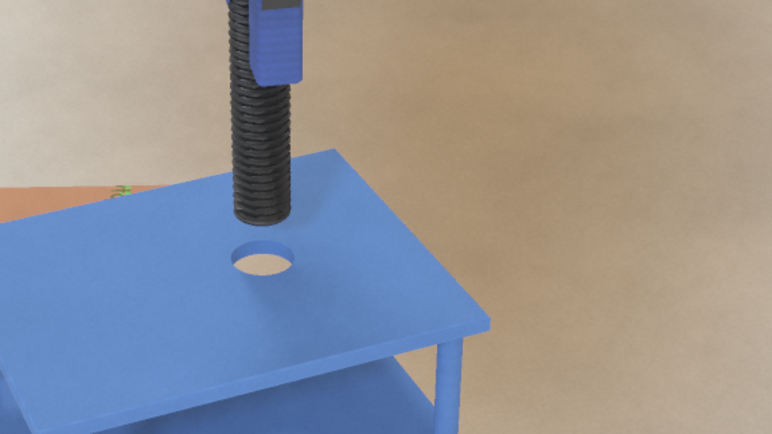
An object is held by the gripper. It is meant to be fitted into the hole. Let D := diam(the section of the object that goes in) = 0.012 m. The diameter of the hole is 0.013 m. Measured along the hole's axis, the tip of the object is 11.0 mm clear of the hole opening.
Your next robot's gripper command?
It's lined up and straight, so push it straight in.
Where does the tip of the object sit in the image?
(262, 212)
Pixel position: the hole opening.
(262, 257)
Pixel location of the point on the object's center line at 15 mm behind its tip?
(261, 147)
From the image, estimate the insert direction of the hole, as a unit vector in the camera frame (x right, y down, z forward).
[0.05, 0.86, 0.51]
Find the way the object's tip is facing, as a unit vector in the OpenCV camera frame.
[0.05, 0.86, 0.51]
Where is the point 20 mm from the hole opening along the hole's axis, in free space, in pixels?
(261, 173)
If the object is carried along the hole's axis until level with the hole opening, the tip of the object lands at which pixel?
(262, 257)
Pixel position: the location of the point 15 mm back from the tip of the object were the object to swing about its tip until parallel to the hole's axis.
(261, 148)
